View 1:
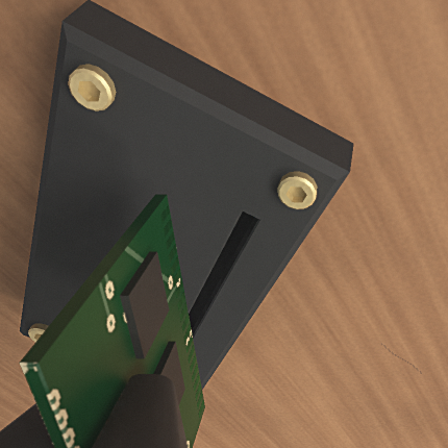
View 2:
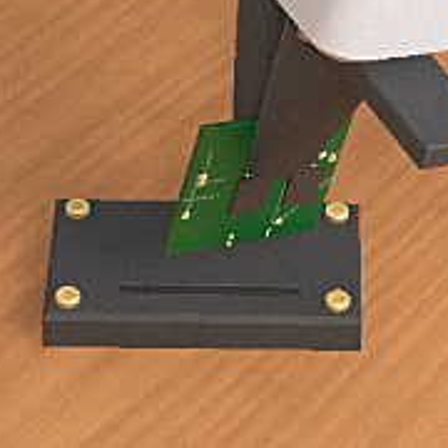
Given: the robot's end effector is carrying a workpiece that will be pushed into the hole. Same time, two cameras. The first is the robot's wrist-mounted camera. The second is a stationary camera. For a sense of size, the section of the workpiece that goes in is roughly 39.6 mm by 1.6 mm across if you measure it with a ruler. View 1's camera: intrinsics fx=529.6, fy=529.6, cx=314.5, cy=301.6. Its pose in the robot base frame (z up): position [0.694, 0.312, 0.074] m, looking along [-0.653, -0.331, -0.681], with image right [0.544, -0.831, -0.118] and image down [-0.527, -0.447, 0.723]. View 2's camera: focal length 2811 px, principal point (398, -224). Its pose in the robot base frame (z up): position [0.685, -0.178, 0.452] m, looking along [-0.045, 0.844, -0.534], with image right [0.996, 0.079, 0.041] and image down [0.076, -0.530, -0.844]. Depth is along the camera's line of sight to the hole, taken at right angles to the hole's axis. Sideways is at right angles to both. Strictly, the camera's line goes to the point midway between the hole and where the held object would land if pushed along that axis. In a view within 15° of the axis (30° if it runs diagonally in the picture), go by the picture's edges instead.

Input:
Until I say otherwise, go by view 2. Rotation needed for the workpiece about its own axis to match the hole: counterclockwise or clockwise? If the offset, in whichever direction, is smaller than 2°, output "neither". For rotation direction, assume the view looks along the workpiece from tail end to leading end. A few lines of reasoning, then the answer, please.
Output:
Across its leading end, its midline runs from (163, 253) to (311, 229)
Matched to the hole, that would run from (154, 223) to (322, 258)
So it's rolled about 30° counterclockwise
Final answer: clockwise

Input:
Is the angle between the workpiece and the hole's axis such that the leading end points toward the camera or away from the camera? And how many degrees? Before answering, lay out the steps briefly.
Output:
Leading end at (238, 241)
10 mm back along its center line: (249, 207)
If it were straight, that would be at (239, 207)
The difference has a component of 1.4 px away from the camera
At about 2.96 px/mm, that's 1.4 / 2.96 = 0.5 mm
Its tail end leans asin(0.5 / 10) = 3° that way, so its leading end points toward the camera
Final answer: 3° toward

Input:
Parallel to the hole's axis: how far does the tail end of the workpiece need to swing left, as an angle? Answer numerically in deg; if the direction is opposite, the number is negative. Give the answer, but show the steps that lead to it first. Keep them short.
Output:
Leading end at (238, 241)
10 mm back along its center line: (249, 207)
If it were straight, that would be at (239, 207)
The difference has a component of 10.7 px right
At about 4.45 px/mm, that's 10.7 / 4.45 = 2.4 mm
Its tail end leans asin(2.4 / 10) = 14° that way, so its leading end points left
Final answer: +14

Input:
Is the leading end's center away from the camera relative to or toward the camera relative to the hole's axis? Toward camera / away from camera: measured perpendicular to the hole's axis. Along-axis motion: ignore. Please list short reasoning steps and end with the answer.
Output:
View 2: leading end at (238, 241), hole at (209, 289)
View 1: leading end at (183, 313), hole at (208, 292)
Let g be the gap along the axis, d the offset away from view 2's camera, and s the offset to the right in view 2
s ≈ 6.5 mm
In view 2 it looks 10.6 mm out along the axis: 0.73 g + 0.68 d = 10.6
In view 1 it looks -2.5 mm across the axis (right is positive): -1.0 d + 0.08 s = -2.5
Solving: g = 11.7 mm, d = 3.0 mm
Final answer: away
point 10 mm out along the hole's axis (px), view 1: (193, 334)
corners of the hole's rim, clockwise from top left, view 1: (242, 212), (258, 220), (183, 351), (171, 347)
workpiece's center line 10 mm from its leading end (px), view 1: (165, 353)
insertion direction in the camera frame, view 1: [0.12, -0.72, 0.68]
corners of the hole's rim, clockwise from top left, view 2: (120, 283), (299, 286), (299, 294), (119, 291)
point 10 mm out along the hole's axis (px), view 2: (209, 256)
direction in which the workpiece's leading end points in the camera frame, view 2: [-0.28, 0.84, 0.46]
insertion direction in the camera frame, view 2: [-0.04, 0.84, 0.53]
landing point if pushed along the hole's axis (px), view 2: (238, 279)
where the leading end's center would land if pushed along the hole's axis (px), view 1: (203, 263)

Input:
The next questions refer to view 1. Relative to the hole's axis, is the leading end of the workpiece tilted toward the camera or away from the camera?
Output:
away

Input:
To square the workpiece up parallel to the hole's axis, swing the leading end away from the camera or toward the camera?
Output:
toward
